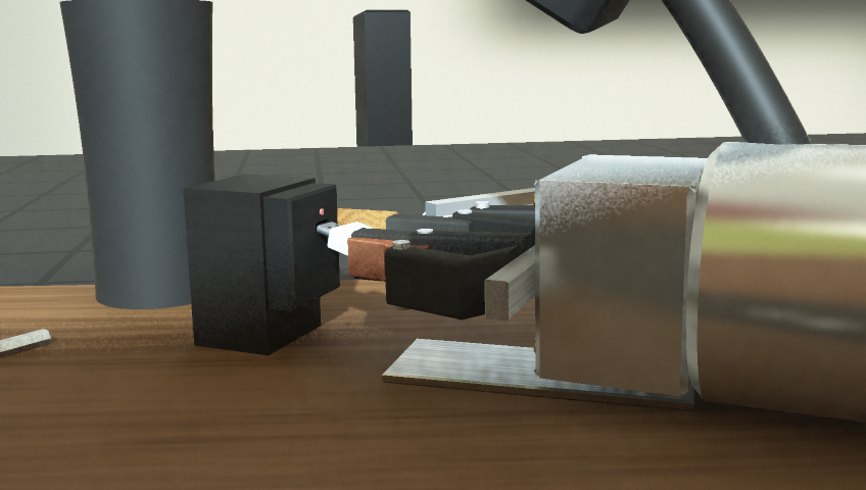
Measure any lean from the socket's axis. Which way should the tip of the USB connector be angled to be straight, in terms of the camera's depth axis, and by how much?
Toward the camera, 7°
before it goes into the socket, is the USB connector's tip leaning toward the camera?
no
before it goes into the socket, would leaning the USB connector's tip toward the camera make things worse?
no
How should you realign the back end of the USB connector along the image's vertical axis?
Tilt it up
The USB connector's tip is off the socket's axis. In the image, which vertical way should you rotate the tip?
Down
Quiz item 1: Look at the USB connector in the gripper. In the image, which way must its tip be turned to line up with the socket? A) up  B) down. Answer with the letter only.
B
